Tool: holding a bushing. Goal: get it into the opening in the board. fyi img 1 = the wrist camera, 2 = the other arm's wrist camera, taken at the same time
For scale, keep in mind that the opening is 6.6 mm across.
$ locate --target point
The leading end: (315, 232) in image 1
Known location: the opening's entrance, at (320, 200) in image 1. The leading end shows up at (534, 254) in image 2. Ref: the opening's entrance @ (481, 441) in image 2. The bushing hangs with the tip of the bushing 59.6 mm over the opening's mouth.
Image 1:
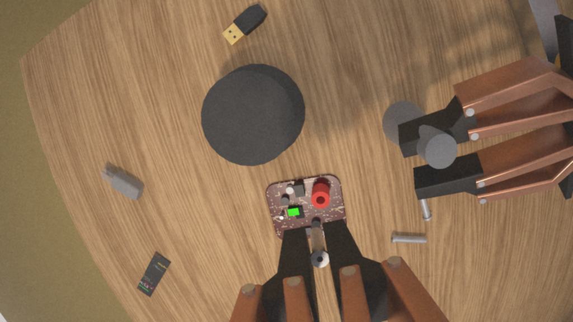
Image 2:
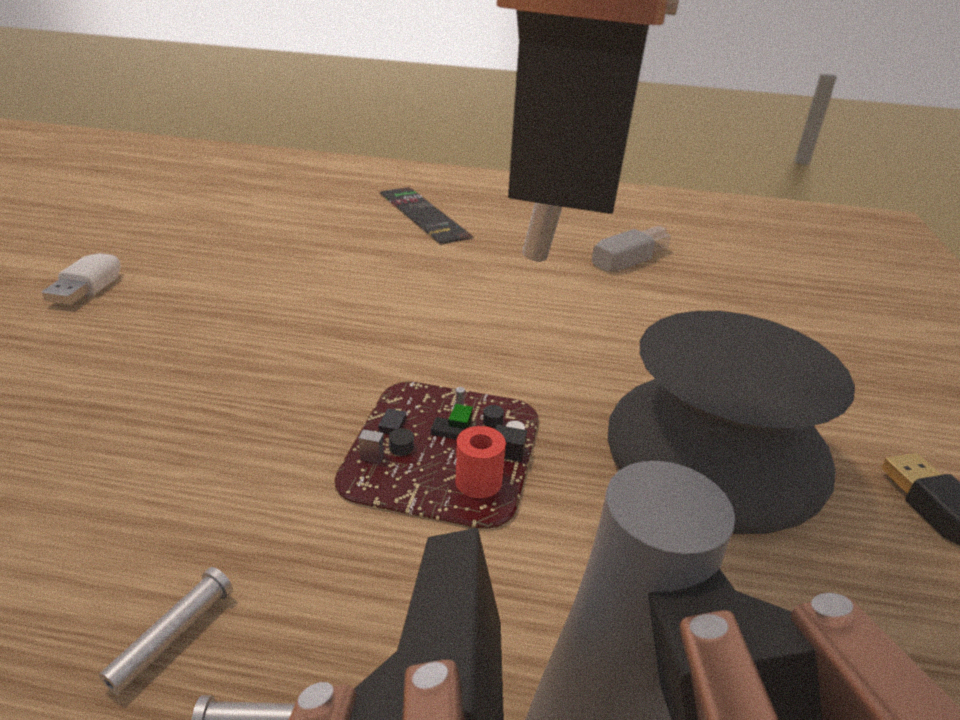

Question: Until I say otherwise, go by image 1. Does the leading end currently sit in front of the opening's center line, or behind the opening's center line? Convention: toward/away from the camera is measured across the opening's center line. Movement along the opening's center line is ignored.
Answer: In front
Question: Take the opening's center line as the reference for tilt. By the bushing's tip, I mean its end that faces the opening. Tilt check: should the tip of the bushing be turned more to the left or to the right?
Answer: right
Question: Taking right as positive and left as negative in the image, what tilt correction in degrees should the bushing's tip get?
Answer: 4°
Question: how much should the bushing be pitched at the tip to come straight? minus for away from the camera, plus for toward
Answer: +10°
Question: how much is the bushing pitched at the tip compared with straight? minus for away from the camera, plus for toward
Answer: -10°
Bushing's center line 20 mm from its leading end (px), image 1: (318, 248)
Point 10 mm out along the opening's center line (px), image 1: (320, 206)
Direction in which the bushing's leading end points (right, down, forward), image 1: [0.04, -0.14, 0.99]
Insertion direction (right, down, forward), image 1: [0.11, -0.31, 0.94]
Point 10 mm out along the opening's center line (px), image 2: (482, 414)
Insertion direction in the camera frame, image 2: [-0.05, 0.83, 0.56]
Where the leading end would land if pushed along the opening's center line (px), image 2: (515, 446)
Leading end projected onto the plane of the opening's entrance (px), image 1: (317, 188)
